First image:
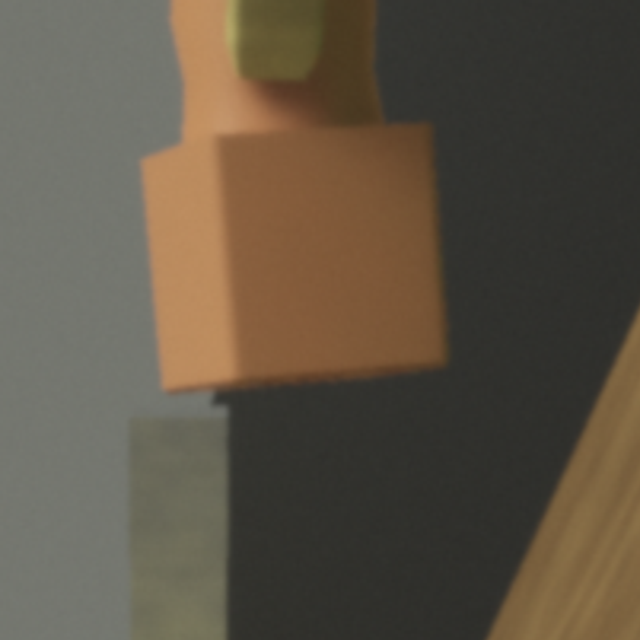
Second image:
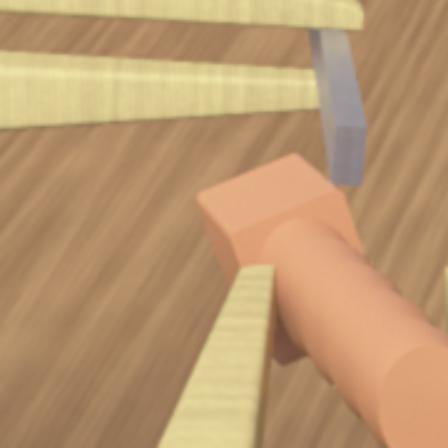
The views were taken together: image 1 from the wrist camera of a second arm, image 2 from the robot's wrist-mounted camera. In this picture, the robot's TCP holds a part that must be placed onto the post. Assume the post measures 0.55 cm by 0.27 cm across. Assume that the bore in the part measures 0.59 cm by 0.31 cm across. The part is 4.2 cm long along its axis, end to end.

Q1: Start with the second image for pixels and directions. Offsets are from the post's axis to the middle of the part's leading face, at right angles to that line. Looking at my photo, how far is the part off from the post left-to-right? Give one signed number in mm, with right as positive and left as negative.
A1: -8 mm
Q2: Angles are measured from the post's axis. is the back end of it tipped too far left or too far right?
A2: right
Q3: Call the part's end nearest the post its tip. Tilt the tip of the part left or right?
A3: Right
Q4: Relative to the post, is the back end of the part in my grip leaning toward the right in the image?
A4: Yes
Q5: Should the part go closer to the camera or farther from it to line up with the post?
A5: Closer
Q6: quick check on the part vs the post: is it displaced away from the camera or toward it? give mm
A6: away from the camera, 5 mm
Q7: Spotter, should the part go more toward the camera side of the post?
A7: Yes
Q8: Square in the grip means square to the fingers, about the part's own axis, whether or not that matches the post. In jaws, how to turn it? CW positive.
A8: +19°
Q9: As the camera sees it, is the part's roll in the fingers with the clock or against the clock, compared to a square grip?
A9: against the clock
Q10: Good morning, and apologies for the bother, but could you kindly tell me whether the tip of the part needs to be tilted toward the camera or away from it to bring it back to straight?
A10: Toward
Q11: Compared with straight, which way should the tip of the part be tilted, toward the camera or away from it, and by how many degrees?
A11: Toward the camera, 3°
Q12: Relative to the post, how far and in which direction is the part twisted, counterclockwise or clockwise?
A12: It's twisted 22° counterclockwise.
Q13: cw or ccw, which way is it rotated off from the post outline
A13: ccw
